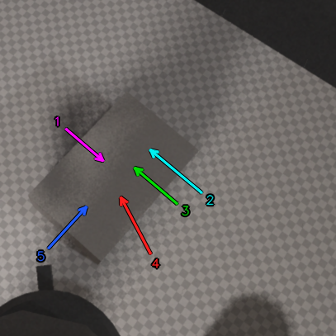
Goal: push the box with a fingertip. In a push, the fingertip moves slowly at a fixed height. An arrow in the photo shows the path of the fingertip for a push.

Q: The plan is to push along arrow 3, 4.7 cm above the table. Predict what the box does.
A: It slides, and turns counterclockwise by about 20° (seen from above).
